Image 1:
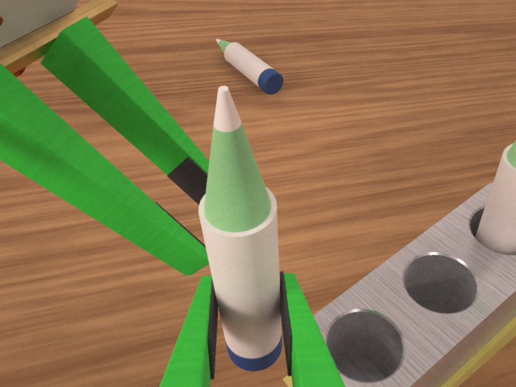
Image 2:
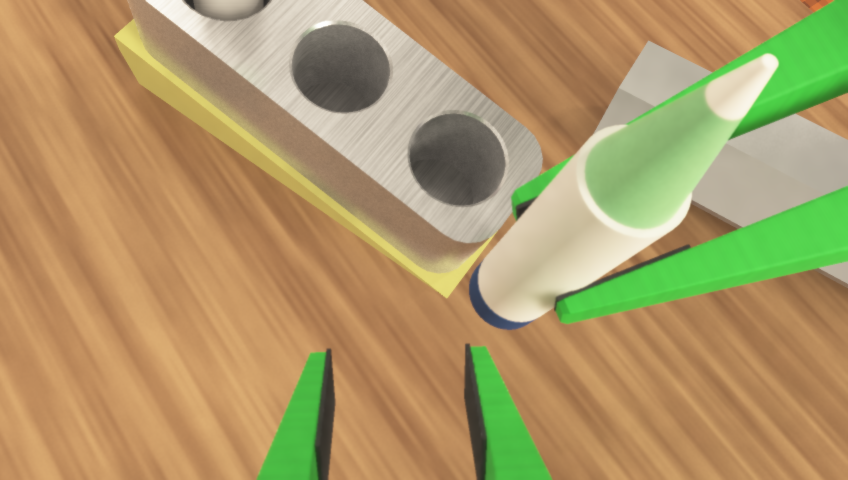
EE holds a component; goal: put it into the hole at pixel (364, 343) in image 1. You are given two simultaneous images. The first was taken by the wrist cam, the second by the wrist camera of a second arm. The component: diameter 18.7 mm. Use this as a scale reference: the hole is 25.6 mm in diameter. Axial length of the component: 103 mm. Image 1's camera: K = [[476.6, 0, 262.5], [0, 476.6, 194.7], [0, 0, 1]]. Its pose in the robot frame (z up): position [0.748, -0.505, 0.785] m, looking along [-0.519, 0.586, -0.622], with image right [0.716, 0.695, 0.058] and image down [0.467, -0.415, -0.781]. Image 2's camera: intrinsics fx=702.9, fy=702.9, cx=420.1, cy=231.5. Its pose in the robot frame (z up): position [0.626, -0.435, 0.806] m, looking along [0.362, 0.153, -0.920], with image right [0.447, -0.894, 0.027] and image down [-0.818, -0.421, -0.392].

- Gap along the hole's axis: 2 mm
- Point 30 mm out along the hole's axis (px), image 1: [369, 295]
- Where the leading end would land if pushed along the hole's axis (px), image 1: [255, 348]
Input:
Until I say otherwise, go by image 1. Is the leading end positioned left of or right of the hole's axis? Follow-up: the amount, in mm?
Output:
37 mm left
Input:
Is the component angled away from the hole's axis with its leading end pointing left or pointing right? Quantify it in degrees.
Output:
3° left
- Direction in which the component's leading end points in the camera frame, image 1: [0.05, 0.70, 0.71]
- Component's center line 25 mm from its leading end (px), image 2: [538, 263]
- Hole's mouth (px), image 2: [458, 157]
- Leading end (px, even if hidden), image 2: [504, 292]
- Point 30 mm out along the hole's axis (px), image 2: [491, 106]
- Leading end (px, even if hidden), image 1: [254, 346]
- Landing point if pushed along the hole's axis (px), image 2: [502, 294]
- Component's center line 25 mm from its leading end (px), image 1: [250, 307]
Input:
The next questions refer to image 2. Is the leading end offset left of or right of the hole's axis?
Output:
Right
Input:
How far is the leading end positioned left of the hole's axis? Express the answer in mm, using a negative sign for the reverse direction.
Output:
-11
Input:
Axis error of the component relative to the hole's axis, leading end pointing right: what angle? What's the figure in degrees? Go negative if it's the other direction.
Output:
1
